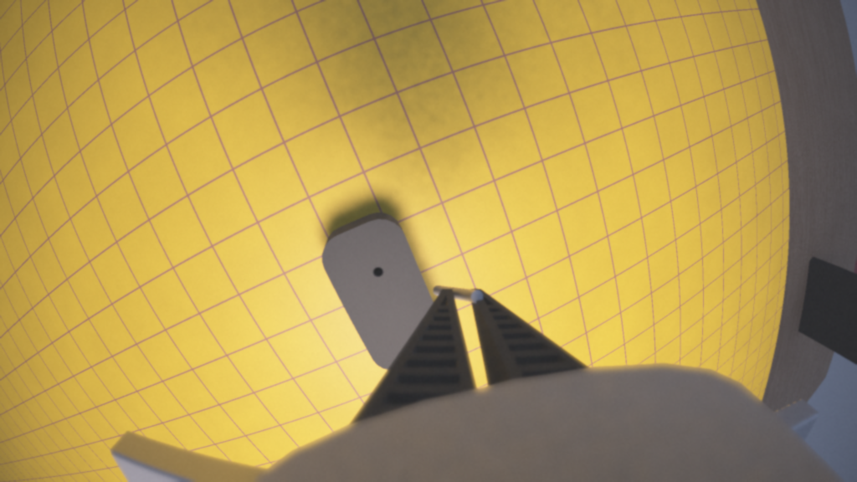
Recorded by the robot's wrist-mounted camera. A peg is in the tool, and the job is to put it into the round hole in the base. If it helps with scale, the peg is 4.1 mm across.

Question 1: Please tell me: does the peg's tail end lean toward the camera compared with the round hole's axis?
yes
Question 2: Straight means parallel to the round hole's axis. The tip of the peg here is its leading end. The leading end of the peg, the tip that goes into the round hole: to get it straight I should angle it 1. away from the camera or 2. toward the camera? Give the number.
2
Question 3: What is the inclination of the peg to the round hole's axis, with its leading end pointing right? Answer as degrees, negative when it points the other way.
-13
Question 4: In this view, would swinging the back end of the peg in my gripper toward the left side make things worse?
No
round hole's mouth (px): (378, 271)
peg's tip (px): (437, 290)
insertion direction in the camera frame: [-0.17, -0.26, 0.95]
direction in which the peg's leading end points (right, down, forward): [-0.31, 0.07, 0.95]
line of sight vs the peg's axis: 20°
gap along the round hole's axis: 31.5 mm
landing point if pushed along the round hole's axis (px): (425, 265)
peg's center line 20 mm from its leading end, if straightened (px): (448, 311)
